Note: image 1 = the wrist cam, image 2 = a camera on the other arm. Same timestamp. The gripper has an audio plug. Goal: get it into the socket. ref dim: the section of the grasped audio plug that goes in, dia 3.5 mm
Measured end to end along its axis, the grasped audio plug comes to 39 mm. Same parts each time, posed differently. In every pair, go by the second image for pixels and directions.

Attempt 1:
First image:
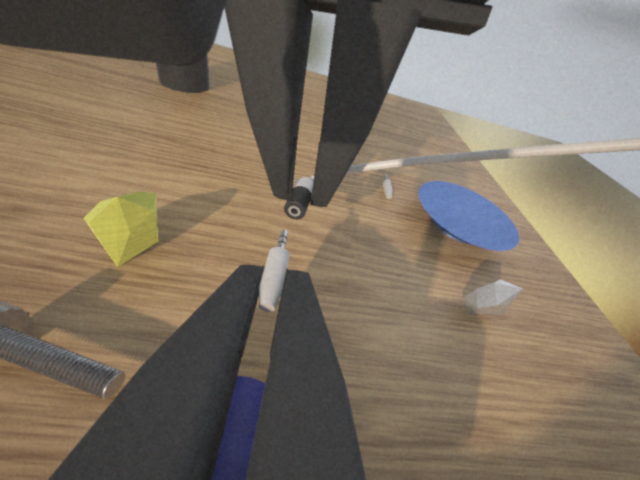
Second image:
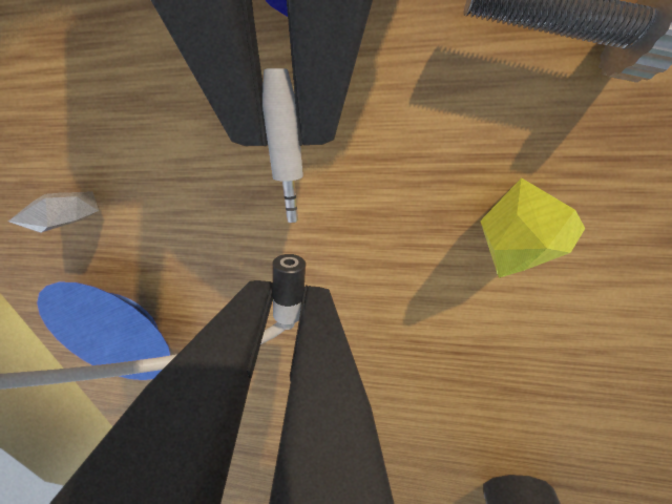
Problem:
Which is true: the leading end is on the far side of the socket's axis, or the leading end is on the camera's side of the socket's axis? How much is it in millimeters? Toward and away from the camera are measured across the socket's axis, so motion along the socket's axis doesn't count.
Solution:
far side, 0.9 mm

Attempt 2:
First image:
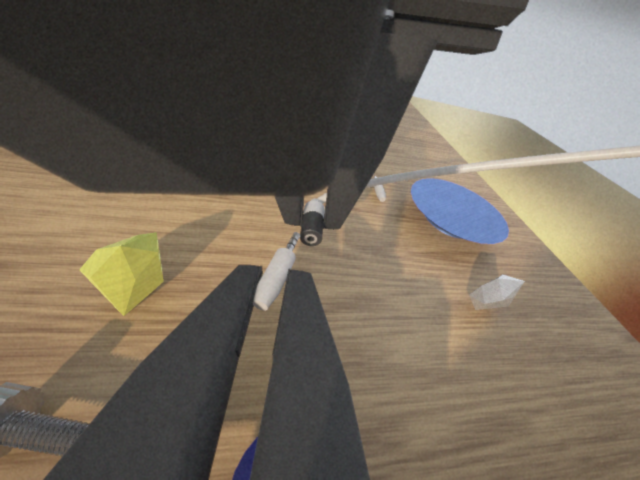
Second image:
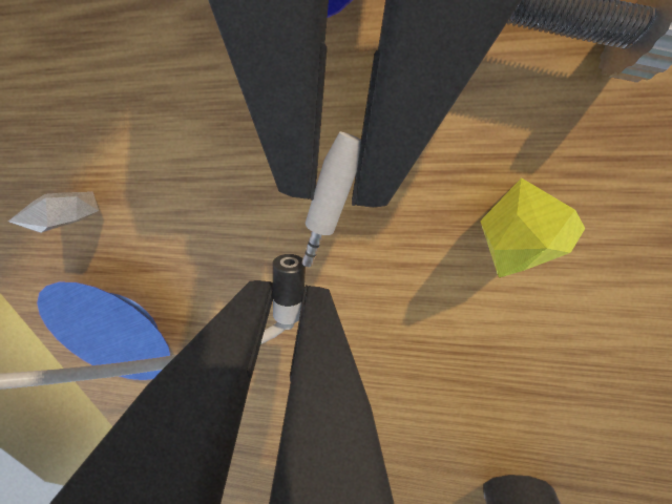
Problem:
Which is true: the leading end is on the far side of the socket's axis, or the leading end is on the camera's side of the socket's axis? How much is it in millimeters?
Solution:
camera's side, 6.7 mm

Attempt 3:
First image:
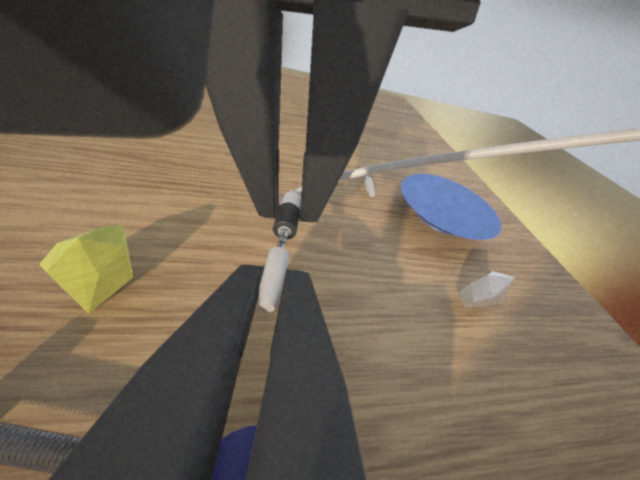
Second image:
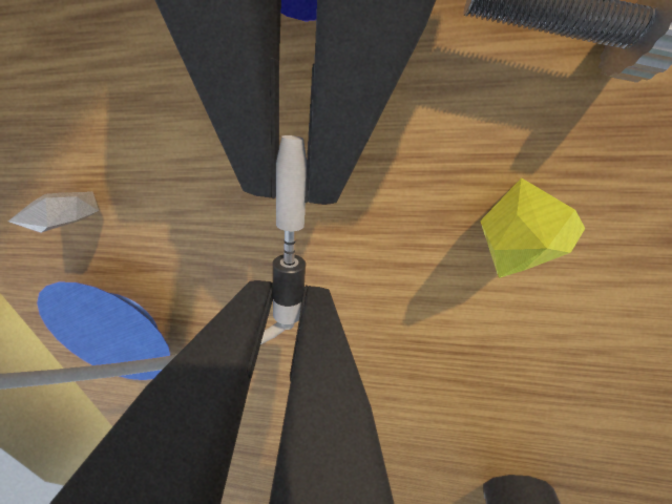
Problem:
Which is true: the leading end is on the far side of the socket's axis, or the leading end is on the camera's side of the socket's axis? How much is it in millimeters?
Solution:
camera's side, 0.1 mm
